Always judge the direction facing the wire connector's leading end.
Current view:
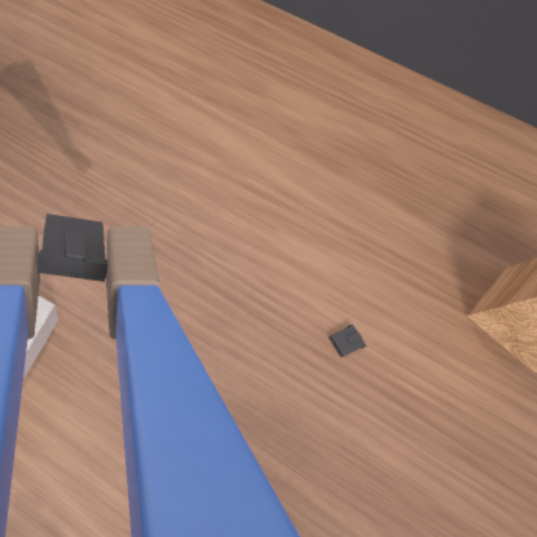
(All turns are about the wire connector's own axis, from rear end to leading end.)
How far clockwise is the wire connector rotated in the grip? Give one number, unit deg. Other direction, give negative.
-10.3
